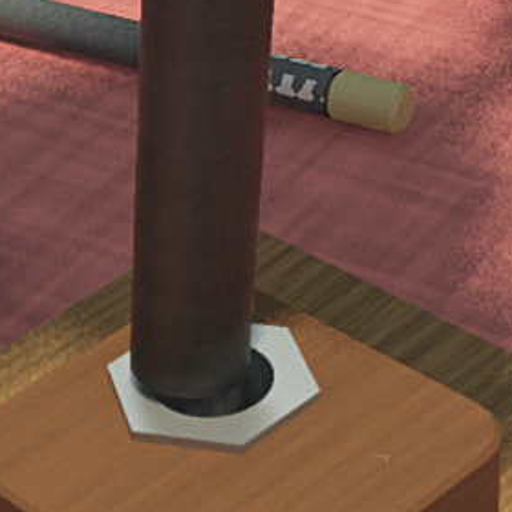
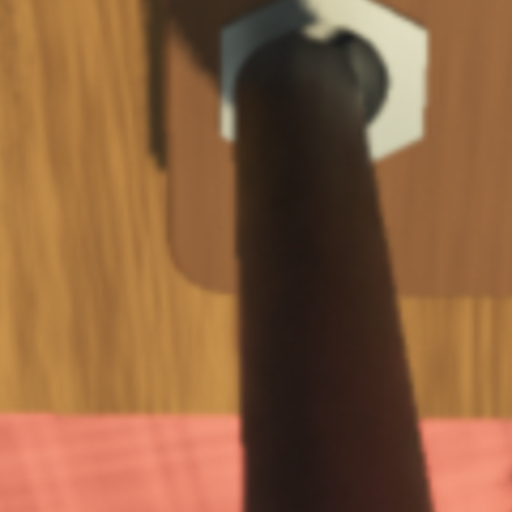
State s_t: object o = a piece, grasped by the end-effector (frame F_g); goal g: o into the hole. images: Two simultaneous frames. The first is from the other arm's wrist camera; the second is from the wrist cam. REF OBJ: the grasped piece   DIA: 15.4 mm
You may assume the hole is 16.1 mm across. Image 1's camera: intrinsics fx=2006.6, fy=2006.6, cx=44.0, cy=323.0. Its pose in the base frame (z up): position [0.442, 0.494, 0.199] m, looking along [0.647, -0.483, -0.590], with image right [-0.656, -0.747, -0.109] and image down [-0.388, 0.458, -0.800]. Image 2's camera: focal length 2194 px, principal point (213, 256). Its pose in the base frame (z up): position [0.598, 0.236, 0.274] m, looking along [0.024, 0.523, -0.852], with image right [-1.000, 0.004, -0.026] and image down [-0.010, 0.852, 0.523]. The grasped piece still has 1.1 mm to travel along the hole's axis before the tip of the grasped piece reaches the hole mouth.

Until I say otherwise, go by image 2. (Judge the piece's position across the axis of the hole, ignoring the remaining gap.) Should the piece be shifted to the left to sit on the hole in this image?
No

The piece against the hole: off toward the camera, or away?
away

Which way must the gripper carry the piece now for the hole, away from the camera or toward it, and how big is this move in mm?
Toward the camera, 0.7 mm.

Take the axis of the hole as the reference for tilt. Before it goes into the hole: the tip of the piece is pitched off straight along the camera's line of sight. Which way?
Away from the lens

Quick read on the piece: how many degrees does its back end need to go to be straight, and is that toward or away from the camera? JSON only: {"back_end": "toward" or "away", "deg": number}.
{"back_end": "away", "deg": 7}

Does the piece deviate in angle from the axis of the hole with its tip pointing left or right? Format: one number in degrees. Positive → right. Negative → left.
-2

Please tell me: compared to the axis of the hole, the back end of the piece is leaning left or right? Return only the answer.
Right

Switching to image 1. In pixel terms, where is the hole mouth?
(211, 378)

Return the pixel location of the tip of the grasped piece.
(189, 364)

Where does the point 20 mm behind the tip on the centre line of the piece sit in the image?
(195, 229)

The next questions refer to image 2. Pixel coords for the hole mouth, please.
(322, 84)

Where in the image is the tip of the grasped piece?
(296, 95)

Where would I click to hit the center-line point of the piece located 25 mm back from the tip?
(304, 174)

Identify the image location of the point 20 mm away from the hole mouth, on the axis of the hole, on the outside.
(325, 166)

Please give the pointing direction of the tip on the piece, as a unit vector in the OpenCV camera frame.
[0.00, -0.41, 0.91]

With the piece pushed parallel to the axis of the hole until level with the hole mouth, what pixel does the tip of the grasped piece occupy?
(296, 90)

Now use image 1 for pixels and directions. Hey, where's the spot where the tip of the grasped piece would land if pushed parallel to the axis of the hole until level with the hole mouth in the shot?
(189, 371)

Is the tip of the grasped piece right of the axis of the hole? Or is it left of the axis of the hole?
Left

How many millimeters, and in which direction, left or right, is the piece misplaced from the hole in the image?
2.8 mm, left
